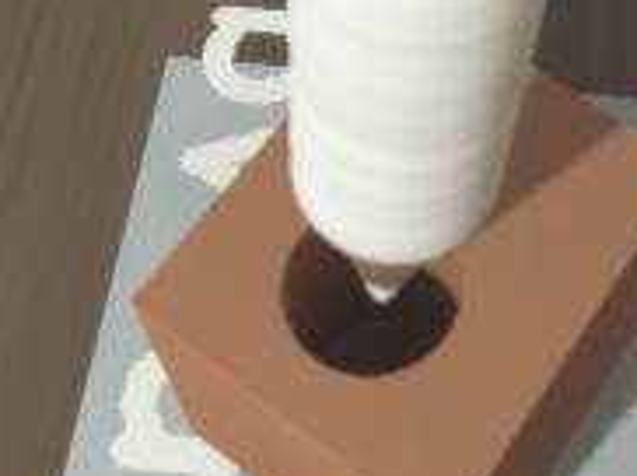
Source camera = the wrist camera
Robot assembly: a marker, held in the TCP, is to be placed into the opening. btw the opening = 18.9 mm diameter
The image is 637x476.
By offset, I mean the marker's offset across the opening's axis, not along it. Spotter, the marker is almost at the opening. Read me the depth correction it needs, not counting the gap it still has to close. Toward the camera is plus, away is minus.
-1.9 mm
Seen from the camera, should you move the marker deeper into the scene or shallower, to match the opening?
Deeper
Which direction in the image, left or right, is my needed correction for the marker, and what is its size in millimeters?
Left, 1.0 mm
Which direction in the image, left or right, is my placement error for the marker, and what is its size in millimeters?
Right, 1.0 mm
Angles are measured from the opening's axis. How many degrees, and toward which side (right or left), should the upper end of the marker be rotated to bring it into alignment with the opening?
5° to the left
